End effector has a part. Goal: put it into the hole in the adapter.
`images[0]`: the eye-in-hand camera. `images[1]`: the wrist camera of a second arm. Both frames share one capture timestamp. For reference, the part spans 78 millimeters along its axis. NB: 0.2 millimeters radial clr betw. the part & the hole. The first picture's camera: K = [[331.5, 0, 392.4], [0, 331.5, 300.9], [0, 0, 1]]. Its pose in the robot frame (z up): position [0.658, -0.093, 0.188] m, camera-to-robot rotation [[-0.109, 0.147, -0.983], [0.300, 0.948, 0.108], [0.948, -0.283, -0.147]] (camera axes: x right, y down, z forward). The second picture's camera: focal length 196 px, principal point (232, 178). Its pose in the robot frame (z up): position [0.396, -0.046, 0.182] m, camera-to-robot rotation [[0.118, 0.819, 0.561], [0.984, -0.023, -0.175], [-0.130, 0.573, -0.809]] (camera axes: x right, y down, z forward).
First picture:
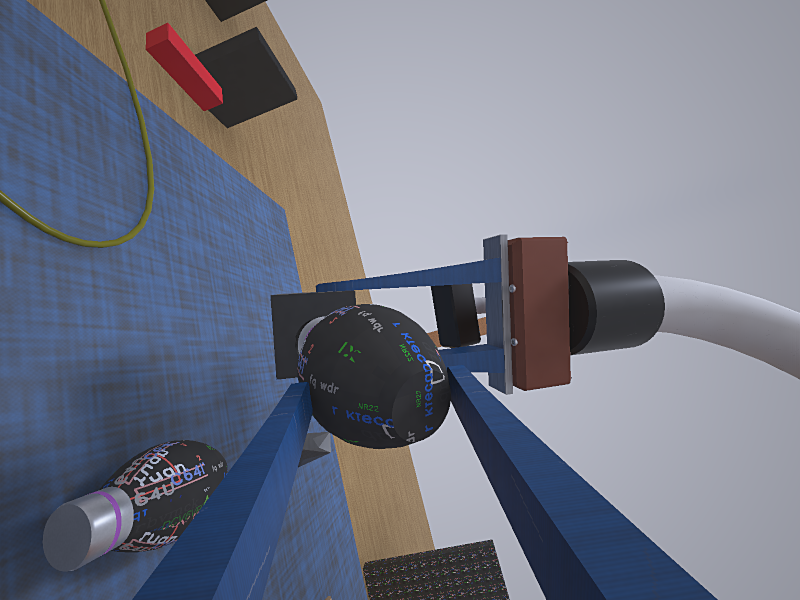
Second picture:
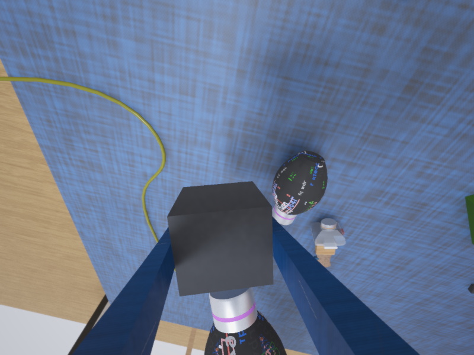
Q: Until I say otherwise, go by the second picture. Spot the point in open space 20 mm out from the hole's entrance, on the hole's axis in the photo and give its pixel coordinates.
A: (235, 291)

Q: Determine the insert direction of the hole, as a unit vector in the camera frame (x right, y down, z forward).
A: [-0.06, -0.97, -0.24]

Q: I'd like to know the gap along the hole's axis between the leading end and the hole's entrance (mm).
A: 15.9 mm

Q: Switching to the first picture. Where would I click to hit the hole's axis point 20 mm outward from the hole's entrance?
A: (320, 349)

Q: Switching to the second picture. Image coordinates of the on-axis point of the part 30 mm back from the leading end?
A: (240, 342)

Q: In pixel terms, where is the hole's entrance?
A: (232, 261)

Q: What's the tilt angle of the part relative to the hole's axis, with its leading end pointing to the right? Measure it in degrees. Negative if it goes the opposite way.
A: -7

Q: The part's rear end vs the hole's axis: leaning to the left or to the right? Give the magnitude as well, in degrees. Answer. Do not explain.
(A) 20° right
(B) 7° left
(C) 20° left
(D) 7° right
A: D

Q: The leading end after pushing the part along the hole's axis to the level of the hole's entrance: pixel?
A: (228, 263)

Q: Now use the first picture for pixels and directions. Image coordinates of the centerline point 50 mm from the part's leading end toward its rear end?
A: (374, 374)

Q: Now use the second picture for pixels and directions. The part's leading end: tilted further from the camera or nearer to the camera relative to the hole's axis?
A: further

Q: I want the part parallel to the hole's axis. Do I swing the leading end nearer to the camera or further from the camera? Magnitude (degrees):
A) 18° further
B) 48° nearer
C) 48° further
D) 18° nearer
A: D

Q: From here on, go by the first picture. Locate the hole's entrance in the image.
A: (319, 342)

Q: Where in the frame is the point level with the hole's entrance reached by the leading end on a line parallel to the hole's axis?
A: (322, 336)

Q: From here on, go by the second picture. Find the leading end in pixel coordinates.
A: (230, 287)

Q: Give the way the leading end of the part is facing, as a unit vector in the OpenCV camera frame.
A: [-0.20, -0.98, 0.07]

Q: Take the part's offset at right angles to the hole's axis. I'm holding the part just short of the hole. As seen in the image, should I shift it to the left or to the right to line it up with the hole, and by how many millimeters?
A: To the right, 2.6 mm

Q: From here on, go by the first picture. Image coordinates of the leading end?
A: (322, 341)

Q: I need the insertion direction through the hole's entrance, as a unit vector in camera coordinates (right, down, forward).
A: [-0.23, -0.04, 0.97]
